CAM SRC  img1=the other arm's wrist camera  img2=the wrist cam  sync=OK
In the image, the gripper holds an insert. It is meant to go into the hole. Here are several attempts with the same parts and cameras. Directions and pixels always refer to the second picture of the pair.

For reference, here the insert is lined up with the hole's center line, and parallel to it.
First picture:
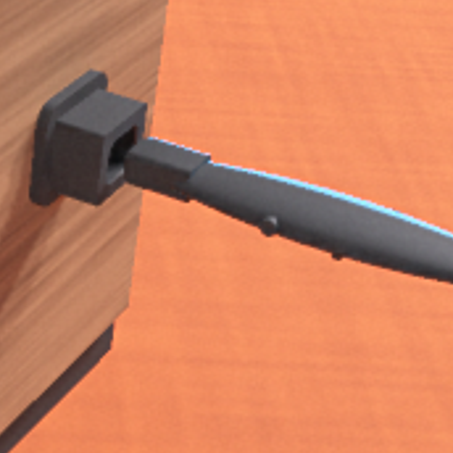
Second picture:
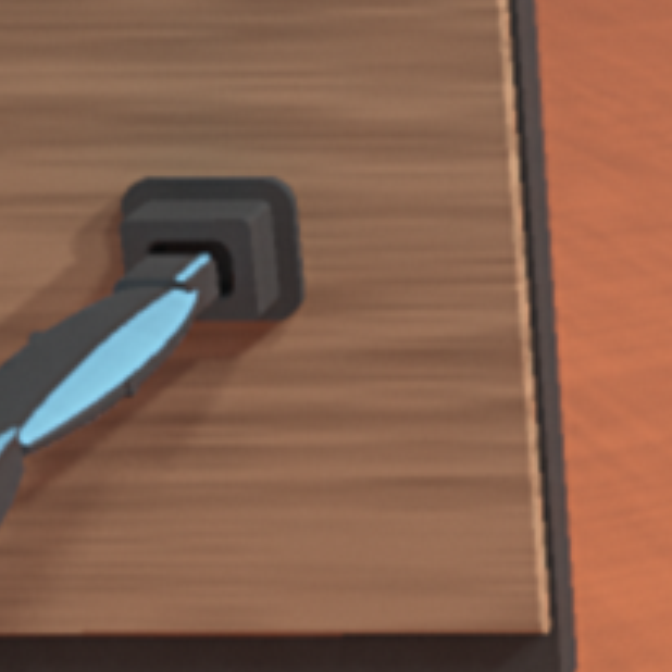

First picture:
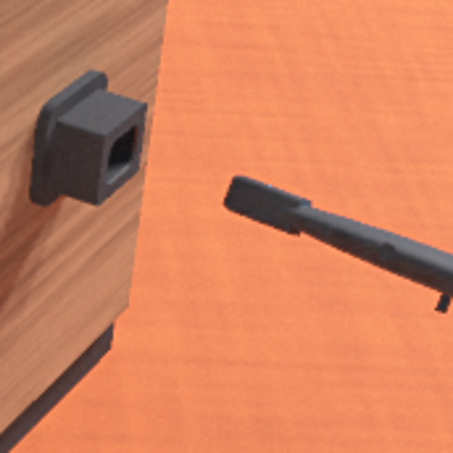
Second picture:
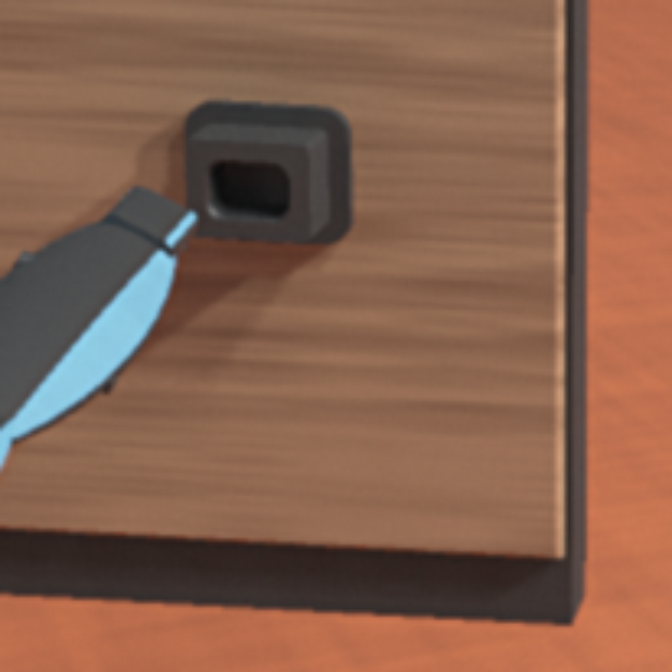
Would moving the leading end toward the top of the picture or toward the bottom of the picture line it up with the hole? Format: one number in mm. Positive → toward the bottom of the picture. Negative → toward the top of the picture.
1.7
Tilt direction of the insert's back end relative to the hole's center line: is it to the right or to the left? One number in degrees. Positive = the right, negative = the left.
1
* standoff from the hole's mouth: 15.5 mm

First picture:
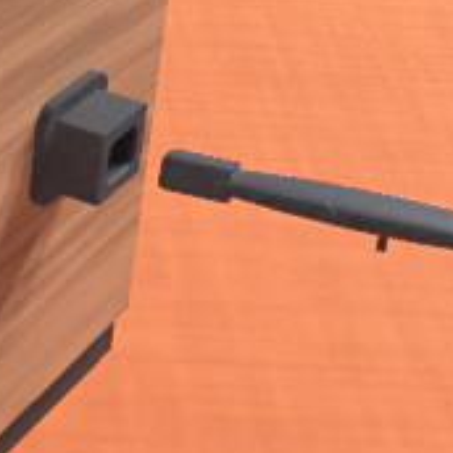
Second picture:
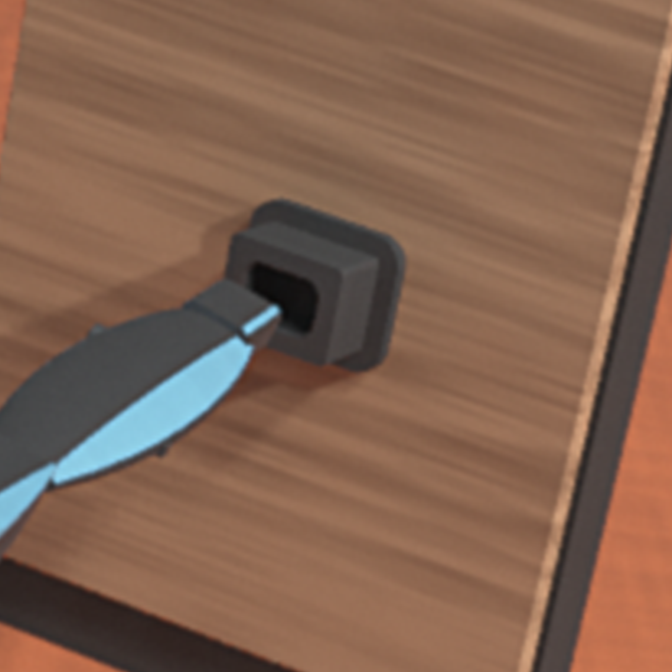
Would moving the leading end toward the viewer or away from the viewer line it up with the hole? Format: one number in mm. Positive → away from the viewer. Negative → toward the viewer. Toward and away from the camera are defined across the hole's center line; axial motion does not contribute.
0.0
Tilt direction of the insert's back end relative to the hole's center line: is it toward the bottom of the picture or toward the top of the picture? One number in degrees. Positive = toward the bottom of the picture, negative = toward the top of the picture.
7
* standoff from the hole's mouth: 5.5 mm
